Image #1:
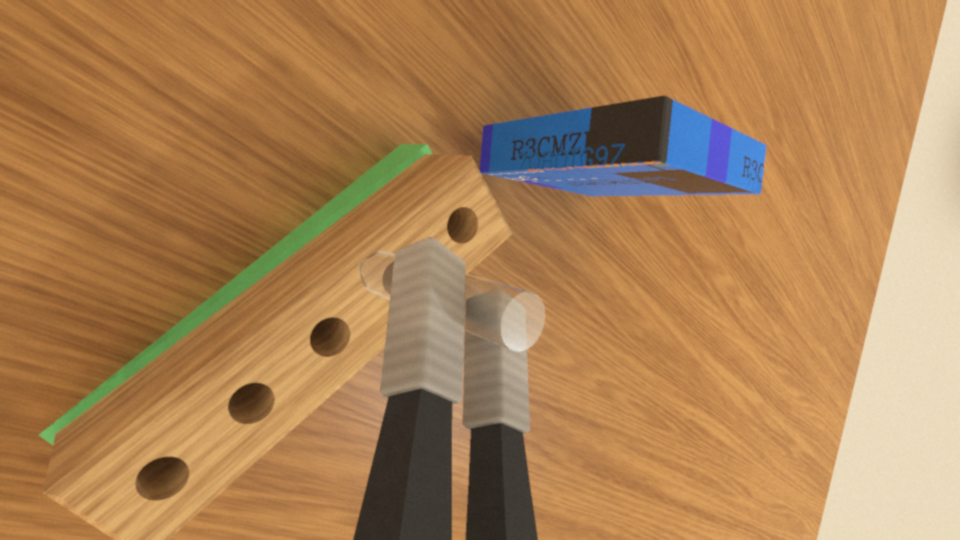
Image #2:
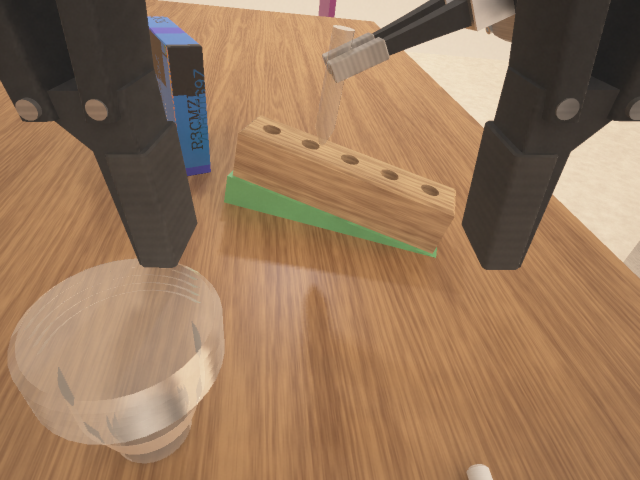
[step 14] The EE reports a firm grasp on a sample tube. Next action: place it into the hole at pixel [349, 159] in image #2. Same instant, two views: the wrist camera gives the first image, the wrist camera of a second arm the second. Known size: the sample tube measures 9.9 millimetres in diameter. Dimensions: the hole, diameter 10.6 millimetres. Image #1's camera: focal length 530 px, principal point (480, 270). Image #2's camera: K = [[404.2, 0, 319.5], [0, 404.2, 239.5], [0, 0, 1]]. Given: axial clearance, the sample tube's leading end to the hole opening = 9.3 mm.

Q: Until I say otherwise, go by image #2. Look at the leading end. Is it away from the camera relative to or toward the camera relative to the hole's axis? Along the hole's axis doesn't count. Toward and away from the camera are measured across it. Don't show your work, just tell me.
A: toward
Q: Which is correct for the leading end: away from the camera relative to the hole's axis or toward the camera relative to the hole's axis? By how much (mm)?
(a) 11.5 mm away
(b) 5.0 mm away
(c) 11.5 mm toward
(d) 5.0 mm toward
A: c
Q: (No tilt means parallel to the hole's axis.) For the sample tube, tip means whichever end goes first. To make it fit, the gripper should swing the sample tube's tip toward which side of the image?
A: Left
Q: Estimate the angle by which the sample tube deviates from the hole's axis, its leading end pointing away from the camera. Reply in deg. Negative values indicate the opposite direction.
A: -3
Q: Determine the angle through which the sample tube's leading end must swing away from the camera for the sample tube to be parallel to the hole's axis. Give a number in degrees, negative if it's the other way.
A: 3
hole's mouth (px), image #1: (330, 337)
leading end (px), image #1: (362, 266)
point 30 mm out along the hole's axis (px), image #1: (377, 378)
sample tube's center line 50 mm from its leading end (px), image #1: (500, 313)
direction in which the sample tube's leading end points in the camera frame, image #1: [-0.63, -0.17, 0.76]
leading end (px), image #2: (321, 144)
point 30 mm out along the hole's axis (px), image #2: (366, 109)
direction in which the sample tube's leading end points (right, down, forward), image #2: [-0.18, 0.79, 0.59]
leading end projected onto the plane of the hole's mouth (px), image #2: (317, 159)
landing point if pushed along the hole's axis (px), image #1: (348, 259)
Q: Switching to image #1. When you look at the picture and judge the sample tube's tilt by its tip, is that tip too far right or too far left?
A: The tip is too far left.
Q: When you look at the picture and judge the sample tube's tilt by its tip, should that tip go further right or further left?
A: The tip should go further right.
